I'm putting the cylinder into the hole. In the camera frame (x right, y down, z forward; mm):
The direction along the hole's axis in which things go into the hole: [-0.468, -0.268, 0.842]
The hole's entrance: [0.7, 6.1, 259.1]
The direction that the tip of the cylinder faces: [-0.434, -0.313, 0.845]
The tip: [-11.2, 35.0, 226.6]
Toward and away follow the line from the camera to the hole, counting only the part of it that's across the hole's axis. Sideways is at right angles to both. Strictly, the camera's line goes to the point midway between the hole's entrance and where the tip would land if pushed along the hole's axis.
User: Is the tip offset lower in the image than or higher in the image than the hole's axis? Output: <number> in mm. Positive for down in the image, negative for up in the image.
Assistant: 32.7

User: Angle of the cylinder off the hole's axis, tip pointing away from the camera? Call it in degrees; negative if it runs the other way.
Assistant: 0

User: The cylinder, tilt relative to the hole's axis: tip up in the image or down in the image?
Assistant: up

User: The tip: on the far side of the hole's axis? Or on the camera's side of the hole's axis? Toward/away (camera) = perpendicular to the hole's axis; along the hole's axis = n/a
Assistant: camera's side
